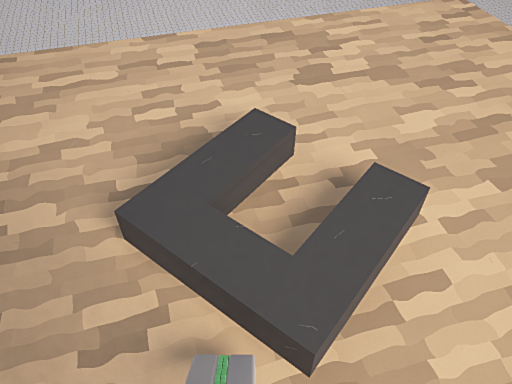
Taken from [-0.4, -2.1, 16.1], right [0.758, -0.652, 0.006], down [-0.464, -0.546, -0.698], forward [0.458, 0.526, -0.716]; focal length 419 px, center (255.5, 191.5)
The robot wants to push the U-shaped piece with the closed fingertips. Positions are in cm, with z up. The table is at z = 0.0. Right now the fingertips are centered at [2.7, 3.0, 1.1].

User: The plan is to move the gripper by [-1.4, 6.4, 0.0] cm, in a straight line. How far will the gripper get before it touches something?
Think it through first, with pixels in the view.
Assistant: Path of the gripper's tip: [224, 368] to [104, 273]
Height above the table: 1.1 cm to 1.1 cm
Nothing is in the way.
Answer: All the way

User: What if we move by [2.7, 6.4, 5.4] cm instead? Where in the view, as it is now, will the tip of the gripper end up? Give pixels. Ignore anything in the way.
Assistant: [169, 131]
